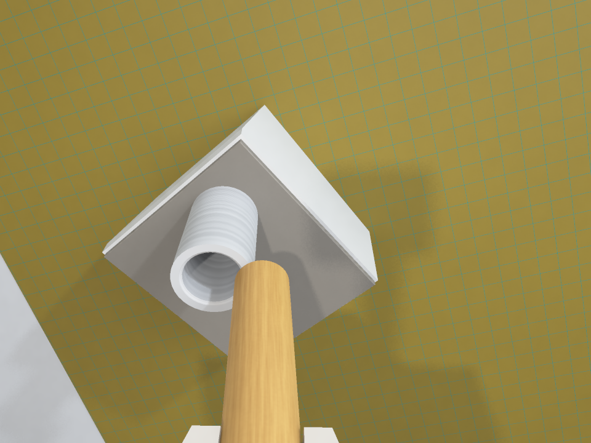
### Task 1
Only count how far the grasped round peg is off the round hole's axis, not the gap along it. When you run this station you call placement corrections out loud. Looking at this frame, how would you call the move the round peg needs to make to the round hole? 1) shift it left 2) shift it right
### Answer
1
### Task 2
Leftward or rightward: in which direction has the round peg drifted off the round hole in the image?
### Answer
Rightward
